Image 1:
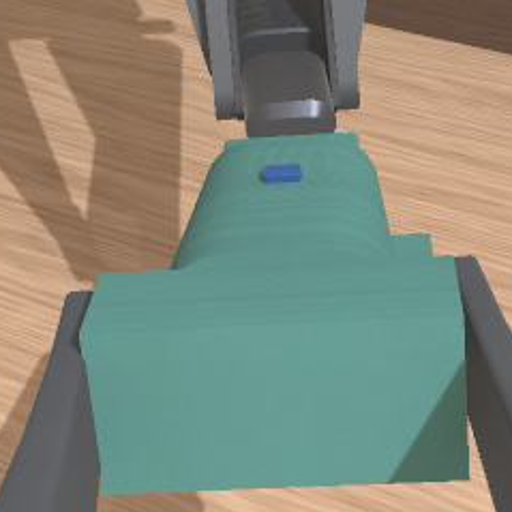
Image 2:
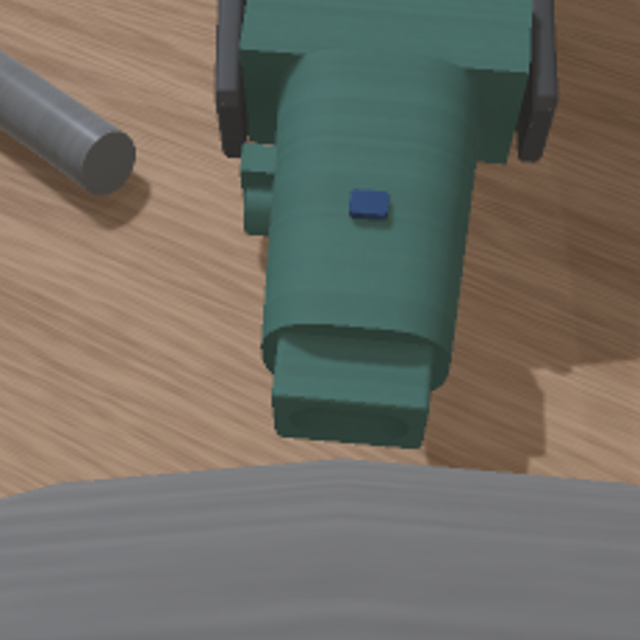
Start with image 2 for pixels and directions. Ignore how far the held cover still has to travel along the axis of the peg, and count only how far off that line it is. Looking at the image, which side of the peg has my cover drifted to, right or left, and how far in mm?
Right, 0.8 mm
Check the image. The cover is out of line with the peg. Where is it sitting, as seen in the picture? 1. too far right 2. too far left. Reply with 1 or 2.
1
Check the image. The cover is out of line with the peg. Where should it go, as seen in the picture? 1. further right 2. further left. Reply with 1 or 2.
2
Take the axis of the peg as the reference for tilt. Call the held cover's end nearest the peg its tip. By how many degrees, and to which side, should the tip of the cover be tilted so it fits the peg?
5.4° to the right
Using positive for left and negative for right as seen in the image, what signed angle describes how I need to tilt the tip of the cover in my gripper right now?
-5.4°
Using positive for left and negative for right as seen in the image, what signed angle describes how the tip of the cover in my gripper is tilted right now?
5.4°
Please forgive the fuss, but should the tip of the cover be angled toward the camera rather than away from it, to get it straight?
Yes
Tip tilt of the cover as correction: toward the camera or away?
As correction, the tip should be tilted 7.4° toward the camera.
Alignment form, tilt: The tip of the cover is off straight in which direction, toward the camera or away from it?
The tip is off straight by 7.4° away from the camera.
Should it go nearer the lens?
No
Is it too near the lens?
Yes
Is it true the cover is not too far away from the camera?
Yes
